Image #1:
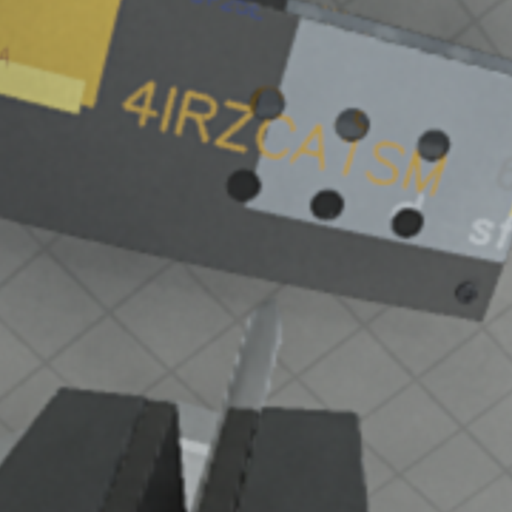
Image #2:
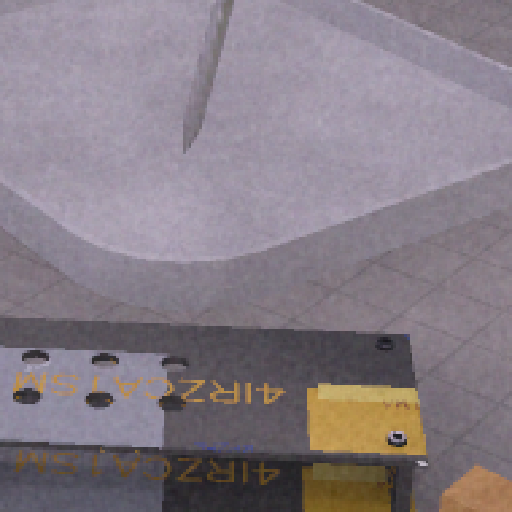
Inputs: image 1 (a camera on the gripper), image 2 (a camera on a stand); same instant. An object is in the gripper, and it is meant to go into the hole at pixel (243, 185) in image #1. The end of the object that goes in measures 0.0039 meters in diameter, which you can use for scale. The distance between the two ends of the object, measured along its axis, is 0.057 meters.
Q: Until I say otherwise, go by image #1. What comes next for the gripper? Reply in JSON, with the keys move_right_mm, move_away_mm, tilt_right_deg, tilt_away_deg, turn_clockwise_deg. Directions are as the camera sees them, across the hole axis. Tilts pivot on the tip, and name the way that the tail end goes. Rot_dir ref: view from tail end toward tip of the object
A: {"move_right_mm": -1.1, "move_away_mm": 5.4, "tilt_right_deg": 12, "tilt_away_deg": 1, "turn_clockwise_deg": 0}
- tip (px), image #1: (272,298)
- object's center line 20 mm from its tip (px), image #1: (246,395)
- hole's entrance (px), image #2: (174,363)
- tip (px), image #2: (185,152)
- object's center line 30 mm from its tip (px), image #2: (222,8)
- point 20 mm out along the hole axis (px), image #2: (176,280)
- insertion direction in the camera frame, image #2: [0.00, 0.91, 0.42]
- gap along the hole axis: 51.6 mm
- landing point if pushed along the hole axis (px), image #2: (179,378)
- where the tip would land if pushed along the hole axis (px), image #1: (245,154)
